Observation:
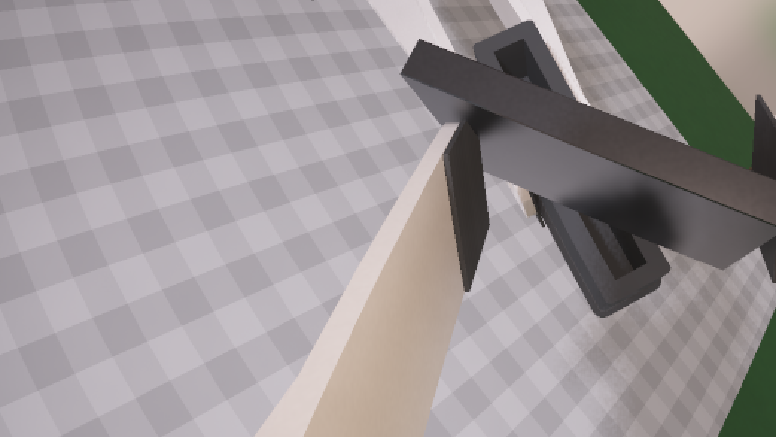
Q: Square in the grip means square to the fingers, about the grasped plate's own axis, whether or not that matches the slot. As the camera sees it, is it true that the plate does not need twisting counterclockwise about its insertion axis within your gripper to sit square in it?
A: No
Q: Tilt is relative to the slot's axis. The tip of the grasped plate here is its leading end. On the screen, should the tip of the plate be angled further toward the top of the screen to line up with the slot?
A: No
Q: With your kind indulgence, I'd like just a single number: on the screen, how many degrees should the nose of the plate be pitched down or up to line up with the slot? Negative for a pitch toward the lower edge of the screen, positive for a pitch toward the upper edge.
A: -2°
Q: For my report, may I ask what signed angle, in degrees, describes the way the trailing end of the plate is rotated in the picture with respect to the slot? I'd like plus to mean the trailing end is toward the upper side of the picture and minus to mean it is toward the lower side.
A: -2°
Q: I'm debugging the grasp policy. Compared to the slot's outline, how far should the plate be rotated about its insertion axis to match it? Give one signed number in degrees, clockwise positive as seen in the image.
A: 38°
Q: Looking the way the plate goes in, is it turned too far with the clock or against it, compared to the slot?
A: Against it
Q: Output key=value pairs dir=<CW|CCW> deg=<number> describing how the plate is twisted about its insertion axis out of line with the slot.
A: dir=CCW deg=38
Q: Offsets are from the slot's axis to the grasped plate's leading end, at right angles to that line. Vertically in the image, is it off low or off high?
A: Low
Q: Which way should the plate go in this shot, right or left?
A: It should go left.
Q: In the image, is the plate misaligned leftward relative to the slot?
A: No
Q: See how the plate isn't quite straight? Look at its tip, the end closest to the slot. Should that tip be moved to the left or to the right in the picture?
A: Left
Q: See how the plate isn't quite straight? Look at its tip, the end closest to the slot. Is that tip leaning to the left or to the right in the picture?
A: Right
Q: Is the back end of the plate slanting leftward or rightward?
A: It slants leftward.
